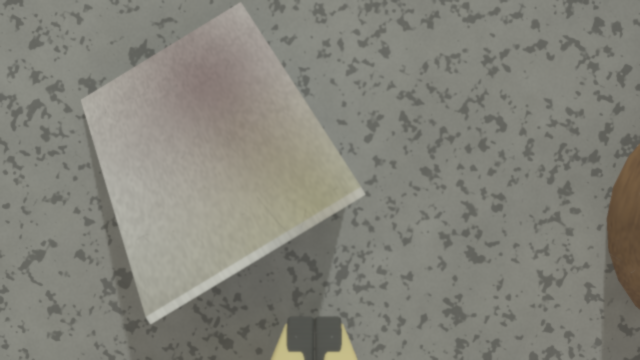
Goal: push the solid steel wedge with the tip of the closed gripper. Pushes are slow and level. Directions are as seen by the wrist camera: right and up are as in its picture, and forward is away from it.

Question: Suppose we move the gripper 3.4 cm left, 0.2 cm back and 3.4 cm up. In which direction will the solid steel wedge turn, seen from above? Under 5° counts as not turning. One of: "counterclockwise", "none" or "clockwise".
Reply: clockwise

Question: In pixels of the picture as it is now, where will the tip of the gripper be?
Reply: (183, 197)

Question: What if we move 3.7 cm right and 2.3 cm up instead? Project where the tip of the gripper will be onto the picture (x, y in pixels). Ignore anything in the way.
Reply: (452, 237)

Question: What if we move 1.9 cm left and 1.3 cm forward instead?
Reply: (250, 308)
